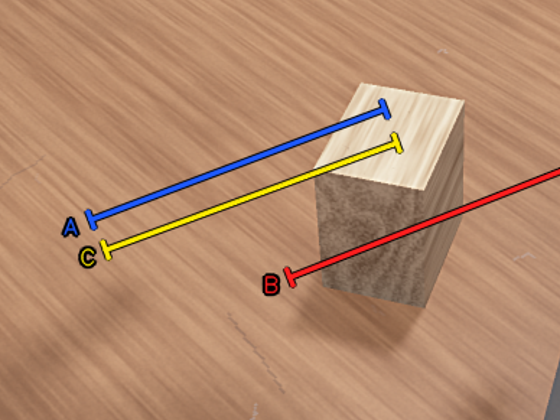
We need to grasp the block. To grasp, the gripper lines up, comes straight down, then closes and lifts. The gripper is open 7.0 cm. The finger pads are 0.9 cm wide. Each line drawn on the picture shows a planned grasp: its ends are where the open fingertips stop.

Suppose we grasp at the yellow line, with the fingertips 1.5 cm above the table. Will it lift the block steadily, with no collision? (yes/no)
no
